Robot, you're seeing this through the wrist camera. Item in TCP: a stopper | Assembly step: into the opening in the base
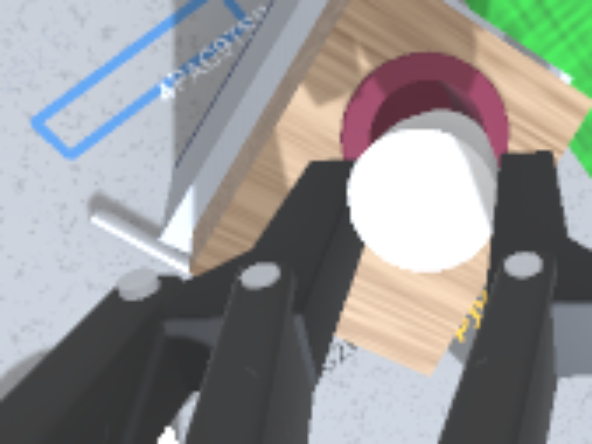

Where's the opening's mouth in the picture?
(428, 138)
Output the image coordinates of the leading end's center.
(444, 157)
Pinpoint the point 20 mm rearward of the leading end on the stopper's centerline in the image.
(427, 192)
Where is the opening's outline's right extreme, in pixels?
(485, 134)
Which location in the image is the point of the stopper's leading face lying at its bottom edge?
(446, 202)
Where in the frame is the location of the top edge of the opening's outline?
(426, 79)
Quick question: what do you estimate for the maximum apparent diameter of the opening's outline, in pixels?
117 px
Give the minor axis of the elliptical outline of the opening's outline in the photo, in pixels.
113 px
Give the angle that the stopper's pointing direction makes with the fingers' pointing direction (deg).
12°
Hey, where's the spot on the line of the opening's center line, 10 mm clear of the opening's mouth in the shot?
(441, 148)
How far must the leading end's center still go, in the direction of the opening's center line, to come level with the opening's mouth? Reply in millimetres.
12.7 mm
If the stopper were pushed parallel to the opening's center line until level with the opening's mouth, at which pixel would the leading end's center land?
(428, 144)
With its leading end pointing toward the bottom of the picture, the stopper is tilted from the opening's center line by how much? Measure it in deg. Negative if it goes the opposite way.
-4
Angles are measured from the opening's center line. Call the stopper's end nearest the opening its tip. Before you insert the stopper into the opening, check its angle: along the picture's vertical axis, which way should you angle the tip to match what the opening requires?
Down
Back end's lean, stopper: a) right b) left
b
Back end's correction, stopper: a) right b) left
a
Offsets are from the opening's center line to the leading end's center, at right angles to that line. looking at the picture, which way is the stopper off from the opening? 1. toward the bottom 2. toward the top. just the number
1
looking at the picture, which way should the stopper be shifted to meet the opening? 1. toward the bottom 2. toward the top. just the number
2
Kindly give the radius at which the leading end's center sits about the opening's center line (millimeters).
1.1 mm
